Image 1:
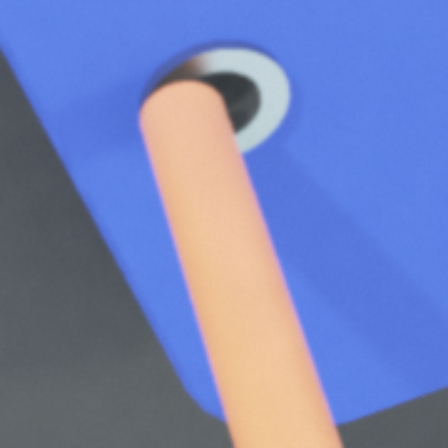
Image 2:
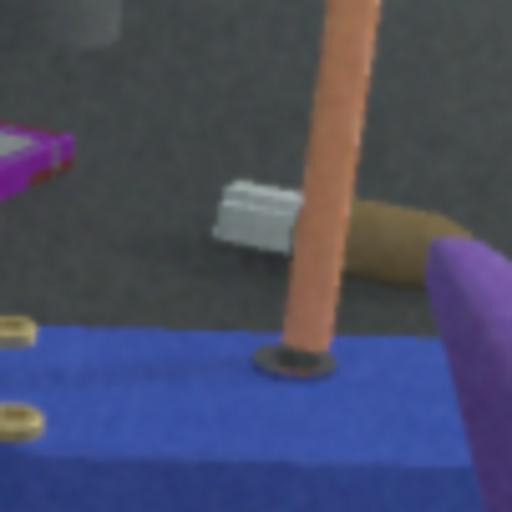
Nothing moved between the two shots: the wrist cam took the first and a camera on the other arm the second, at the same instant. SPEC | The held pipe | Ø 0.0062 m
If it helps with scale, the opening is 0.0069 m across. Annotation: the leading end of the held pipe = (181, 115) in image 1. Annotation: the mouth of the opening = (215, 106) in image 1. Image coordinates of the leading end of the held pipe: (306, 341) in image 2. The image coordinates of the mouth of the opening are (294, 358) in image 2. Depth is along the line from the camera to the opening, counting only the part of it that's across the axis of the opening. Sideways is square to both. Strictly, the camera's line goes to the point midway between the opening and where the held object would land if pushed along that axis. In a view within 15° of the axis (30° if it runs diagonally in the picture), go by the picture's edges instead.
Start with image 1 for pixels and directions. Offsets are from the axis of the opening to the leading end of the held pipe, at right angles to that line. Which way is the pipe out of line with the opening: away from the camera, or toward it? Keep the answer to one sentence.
It is out of line toward the camera.

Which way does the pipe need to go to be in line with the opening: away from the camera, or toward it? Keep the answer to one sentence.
It needs to go away from the camera.

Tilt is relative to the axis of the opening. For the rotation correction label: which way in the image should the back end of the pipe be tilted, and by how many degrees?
Right, 2°

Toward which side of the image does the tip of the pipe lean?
Right

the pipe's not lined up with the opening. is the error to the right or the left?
to the left

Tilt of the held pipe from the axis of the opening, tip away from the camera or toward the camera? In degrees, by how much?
2 degrees away

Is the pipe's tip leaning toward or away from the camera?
It's leaning away from the camera.
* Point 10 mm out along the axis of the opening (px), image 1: (249, 191)
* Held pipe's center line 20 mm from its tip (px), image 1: (237, 289)
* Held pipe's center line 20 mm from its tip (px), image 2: (326, 194)
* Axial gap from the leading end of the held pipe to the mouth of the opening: 0.1 cm
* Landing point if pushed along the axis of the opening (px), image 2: (305, 351)
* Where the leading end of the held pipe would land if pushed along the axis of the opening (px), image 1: (177, 103)

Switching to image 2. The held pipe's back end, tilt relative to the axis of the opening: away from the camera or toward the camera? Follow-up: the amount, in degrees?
2 degrees away

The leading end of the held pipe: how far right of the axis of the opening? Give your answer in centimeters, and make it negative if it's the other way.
0.1
